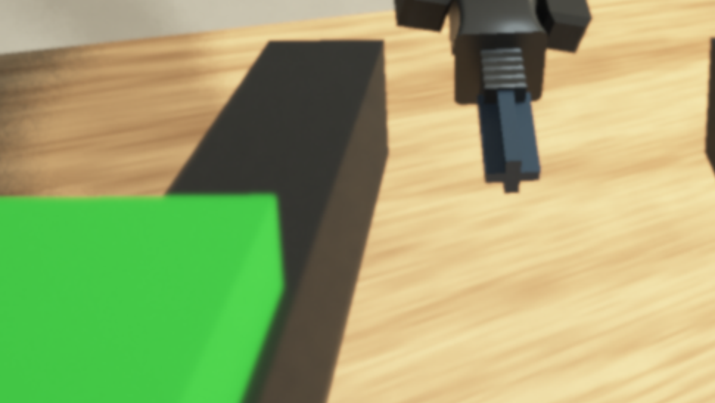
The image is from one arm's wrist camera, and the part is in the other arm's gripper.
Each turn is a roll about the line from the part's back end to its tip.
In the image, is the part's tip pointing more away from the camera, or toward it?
toward
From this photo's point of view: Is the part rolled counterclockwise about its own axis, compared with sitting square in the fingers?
yes
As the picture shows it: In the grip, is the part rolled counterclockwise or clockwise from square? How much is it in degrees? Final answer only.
16 deg counterclockwise
